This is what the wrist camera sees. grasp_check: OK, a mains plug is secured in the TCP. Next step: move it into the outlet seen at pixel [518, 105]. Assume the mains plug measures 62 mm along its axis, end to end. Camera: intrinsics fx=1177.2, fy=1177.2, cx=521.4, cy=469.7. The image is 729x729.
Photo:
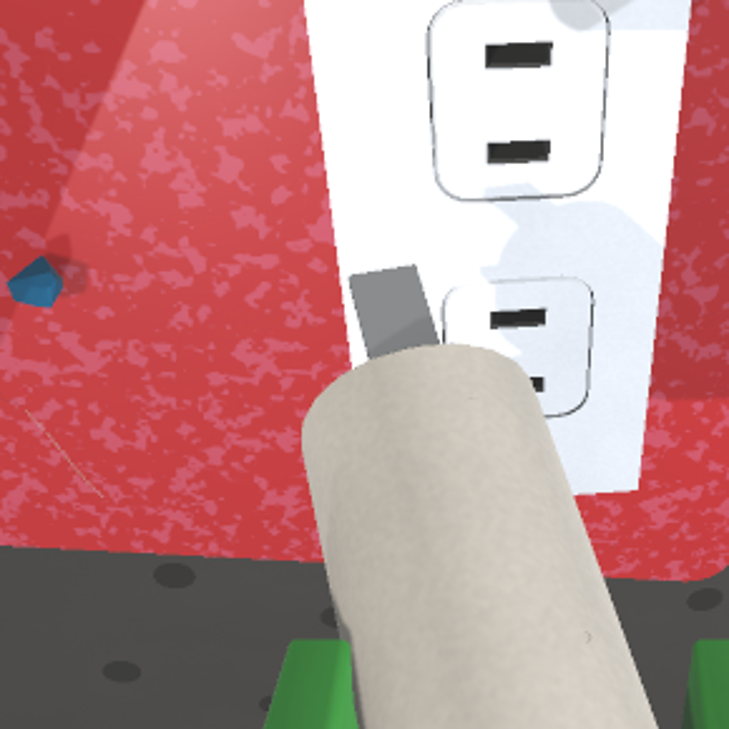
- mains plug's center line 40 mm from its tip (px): (487, 685)
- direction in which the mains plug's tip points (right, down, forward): [-0.26, -0.78, 0.57]
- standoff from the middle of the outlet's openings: 39.6 mm
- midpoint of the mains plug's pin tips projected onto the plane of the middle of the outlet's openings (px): (378, 114)
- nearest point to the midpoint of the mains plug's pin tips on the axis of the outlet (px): (559, 308)
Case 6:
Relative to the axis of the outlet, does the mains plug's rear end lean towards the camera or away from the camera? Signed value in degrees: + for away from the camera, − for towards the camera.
8
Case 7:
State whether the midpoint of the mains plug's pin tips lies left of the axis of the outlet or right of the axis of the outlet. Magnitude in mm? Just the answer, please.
left, 16.8 mm
